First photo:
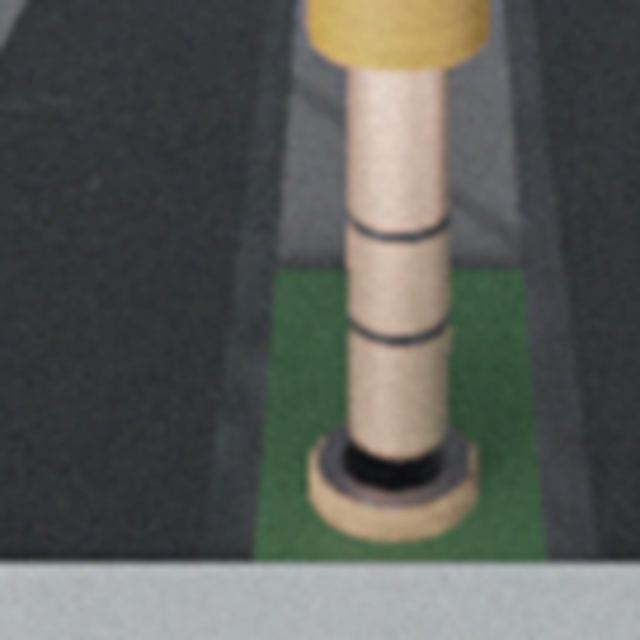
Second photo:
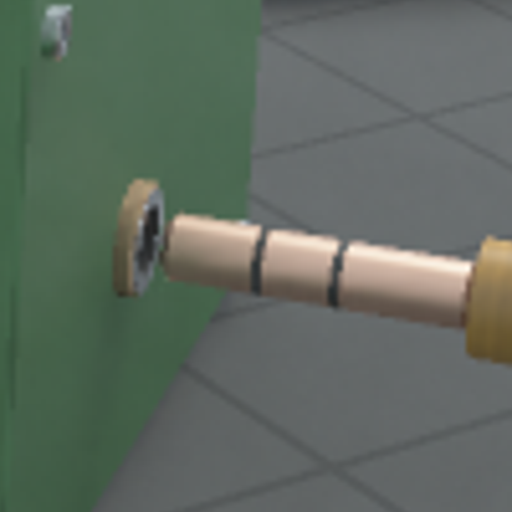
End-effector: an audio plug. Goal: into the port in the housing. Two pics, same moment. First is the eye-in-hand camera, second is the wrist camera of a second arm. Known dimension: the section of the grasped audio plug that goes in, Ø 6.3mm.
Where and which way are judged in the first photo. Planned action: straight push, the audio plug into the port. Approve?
Yes. It's lined up and straight, so push it straight in.
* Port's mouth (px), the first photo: (394, 460)
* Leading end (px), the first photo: (398, 436)
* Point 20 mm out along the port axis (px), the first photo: (394, 194)
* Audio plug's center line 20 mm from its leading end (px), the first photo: (399, 169)
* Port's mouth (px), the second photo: (148, 240)
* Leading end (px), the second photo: (166, 245)
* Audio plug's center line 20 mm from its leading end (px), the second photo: (373, 280)
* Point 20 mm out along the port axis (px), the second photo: (354, 275)
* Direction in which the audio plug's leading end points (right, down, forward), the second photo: [-0.96, -0.13, 0.26]
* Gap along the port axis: 2 mm
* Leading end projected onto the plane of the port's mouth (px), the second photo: (147, 242)
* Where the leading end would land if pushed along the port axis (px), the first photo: (398, 460)
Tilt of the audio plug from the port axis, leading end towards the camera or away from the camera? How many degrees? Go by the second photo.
0 degrees
